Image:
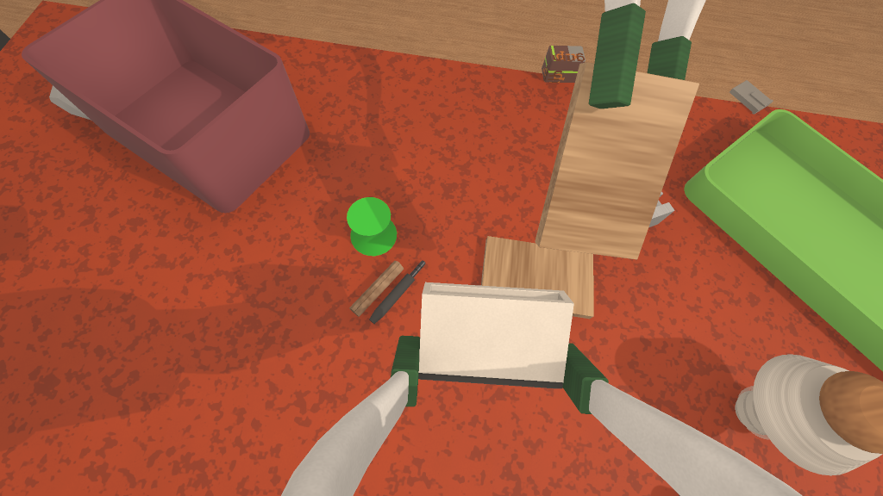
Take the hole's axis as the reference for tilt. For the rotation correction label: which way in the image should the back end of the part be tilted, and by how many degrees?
Left, 7.7°
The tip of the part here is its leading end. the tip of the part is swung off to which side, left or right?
left
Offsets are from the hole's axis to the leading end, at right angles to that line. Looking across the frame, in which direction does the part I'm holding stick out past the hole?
To the right.
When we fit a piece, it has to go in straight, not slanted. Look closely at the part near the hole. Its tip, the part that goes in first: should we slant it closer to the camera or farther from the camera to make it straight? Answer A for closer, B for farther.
A
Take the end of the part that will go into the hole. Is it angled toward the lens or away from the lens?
Away from the lens
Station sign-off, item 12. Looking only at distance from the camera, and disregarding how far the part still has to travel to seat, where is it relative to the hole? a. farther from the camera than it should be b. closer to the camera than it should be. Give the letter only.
a
